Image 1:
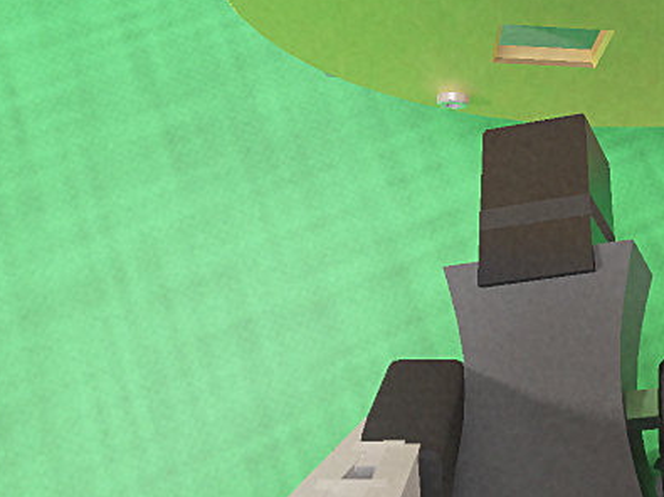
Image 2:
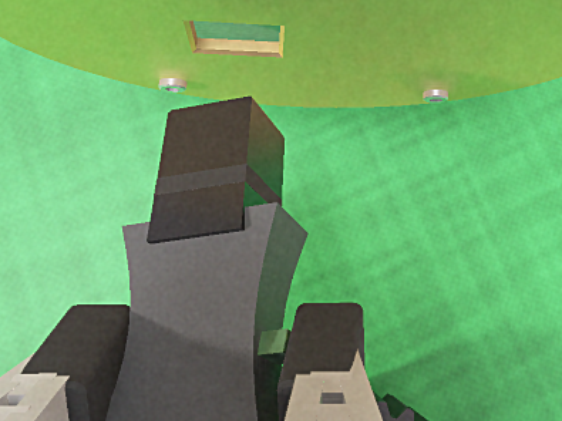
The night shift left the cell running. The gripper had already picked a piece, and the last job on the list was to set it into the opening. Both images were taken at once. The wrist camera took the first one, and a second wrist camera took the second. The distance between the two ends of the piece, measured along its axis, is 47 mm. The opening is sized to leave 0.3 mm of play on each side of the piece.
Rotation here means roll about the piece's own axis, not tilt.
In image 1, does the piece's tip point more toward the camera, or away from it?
away
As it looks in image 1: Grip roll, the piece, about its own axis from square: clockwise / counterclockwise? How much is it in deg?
counterclockwise, 12 deg
